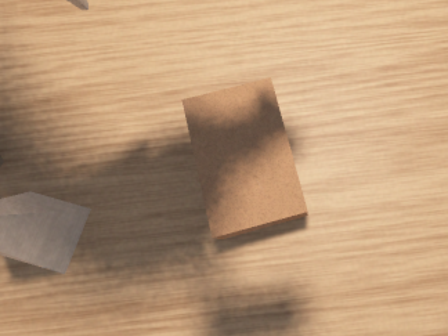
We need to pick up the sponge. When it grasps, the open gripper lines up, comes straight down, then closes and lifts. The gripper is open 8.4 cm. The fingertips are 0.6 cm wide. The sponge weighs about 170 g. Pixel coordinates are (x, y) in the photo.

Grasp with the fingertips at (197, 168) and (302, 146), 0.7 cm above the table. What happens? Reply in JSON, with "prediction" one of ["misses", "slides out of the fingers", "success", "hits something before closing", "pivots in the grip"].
{"prediction": "success"}
